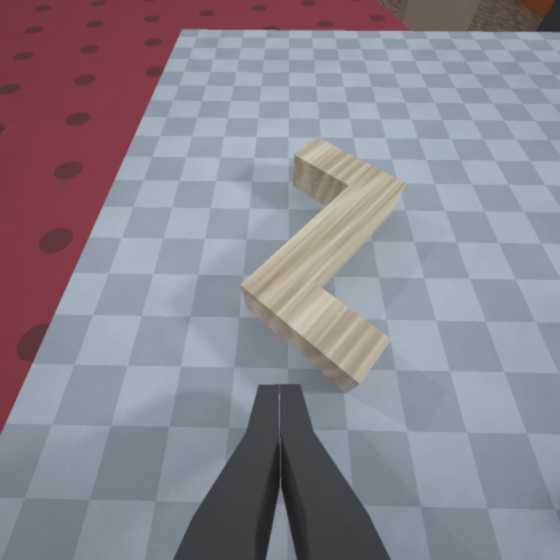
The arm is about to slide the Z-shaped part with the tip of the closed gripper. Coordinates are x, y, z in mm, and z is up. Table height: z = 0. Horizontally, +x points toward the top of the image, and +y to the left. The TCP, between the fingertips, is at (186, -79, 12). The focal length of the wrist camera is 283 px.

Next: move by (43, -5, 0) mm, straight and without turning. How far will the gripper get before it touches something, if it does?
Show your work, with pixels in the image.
Path of the gripper's tip: (279, 407) to (291, 298)
Height above the table: 12 mm to 12 mm
After 16 mm, a finger hits the Z-shaped part at (303, 340).
Answer: About 16 mm

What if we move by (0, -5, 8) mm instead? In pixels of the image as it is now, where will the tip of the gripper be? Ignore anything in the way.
(295, 404)

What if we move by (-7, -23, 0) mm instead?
(345, 430)

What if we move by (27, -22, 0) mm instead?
(334, 334)

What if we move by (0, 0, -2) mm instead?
(279, 407)

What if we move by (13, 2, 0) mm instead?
(274, 368)

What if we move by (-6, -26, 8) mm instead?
(359, 425)
